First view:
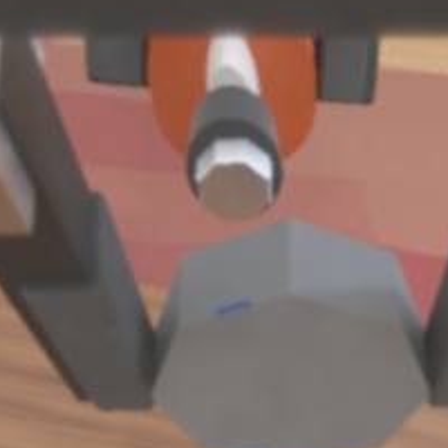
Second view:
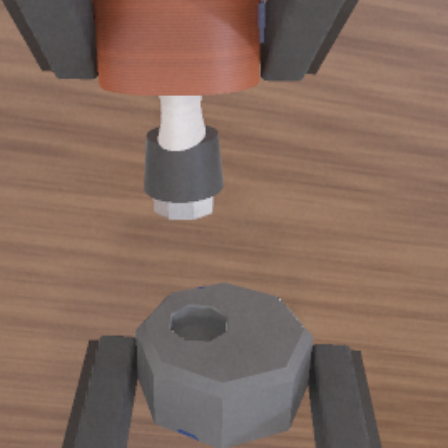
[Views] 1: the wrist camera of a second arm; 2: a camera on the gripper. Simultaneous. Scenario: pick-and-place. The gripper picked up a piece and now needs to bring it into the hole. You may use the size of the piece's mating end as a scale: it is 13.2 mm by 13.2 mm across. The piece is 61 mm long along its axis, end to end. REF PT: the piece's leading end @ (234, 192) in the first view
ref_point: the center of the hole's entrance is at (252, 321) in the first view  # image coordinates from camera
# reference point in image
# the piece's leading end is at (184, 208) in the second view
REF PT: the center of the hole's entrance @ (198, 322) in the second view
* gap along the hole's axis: 0.030 m
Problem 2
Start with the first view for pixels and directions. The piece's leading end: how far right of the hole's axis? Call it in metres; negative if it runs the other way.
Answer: -0.004
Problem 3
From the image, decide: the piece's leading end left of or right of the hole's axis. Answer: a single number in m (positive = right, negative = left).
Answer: -0.004
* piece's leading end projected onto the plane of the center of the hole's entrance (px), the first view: (231, 322)
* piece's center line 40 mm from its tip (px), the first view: (233, 64)
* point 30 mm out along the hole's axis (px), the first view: (254, 193)
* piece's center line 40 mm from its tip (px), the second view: (179, 28)
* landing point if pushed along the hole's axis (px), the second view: (184, 321)
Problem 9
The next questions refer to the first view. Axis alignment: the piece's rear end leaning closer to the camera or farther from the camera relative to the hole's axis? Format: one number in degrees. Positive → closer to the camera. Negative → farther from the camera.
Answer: -3
